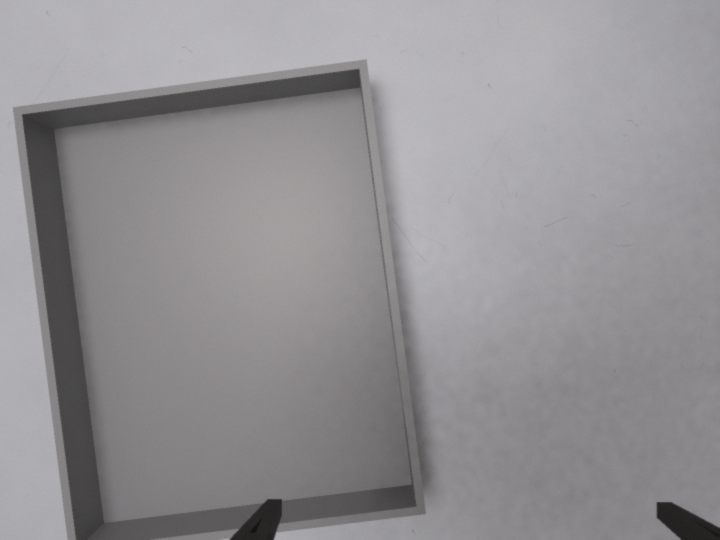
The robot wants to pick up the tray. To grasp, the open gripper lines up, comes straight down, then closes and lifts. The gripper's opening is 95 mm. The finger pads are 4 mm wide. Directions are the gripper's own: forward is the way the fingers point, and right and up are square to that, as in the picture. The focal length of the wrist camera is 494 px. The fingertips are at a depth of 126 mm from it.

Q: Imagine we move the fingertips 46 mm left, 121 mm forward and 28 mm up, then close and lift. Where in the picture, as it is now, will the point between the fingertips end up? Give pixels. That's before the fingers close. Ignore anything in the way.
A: (326, 335)

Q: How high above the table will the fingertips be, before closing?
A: 16 mm

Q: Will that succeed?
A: Yes

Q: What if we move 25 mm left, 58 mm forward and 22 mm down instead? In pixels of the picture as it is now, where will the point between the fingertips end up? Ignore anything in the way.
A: (368, 493)

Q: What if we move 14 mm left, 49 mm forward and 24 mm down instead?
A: (401, 509)

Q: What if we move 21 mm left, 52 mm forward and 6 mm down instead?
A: (379, 454)
